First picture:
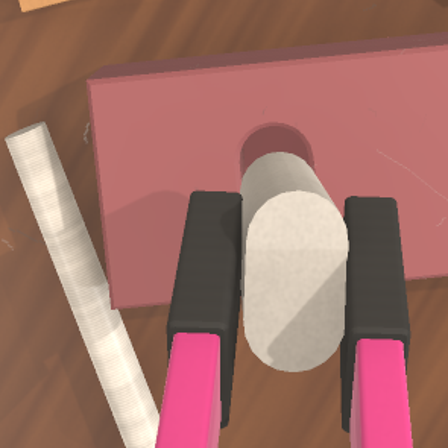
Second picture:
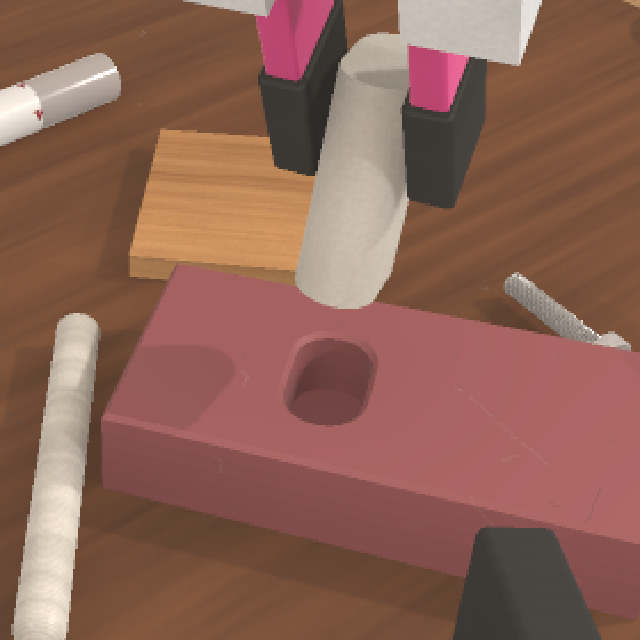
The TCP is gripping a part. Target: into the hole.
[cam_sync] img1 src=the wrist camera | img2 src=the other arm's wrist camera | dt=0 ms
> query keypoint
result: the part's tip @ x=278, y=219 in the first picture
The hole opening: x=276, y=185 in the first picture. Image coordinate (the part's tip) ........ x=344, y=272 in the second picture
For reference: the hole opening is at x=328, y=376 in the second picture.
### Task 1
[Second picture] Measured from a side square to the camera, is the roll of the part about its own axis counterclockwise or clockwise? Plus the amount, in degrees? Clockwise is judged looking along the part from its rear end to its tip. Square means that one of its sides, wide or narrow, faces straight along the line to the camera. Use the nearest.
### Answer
clockwise, 11.2°
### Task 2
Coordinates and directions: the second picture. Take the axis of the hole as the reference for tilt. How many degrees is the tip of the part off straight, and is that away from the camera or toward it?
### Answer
6.5°, toward the camera
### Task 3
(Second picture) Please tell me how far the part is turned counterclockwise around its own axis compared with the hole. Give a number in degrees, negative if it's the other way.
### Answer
-7.7
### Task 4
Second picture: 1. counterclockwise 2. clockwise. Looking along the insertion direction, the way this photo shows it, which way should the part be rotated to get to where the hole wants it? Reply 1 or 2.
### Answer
1
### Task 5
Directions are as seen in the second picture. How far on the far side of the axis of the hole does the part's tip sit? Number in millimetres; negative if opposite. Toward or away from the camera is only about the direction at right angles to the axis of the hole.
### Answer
0.8
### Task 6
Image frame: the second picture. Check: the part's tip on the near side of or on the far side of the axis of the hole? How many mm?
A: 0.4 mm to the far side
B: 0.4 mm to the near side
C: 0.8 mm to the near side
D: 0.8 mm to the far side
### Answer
D
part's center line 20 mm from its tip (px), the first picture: x=285, y=245
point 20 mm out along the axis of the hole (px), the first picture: x=273, y=218
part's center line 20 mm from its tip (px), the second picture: x=366, y=172
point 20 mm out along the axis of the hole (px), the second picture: x=336, y=290
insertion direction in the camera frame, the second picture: [0.04, 0.85, 0.53]
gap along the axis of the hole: 23.4 mm
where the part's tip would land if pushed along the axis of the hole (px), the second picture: x=335, y=374
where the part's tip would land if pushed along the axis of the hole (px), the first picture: x=280, y=180
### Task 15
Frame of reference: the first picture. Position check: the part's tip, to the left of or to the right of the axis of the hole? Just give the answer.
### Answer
right
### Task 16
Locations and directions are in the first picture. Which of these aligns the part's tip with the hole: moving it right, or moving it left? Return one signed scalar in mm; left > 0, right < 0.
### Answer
0.8
